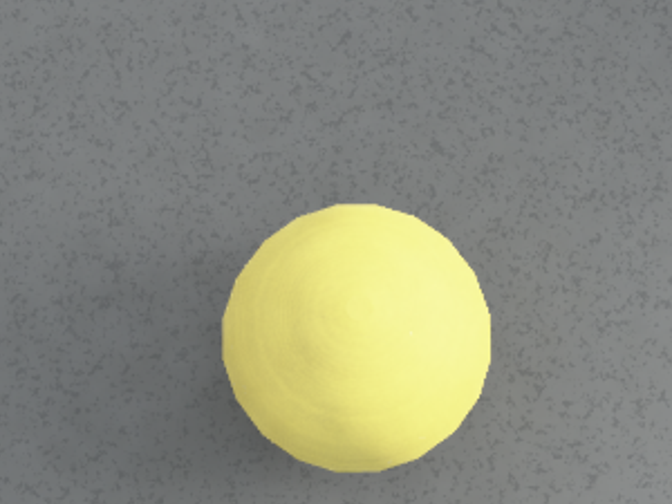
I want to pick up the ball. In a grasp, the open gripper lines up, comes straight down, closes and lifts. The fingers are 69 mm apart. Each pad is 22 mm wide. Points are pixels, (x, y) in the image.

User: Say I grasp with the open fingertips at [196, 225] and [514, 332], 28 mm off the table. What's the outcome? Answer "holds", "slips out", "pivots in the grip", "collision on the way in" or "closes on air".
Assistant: holds
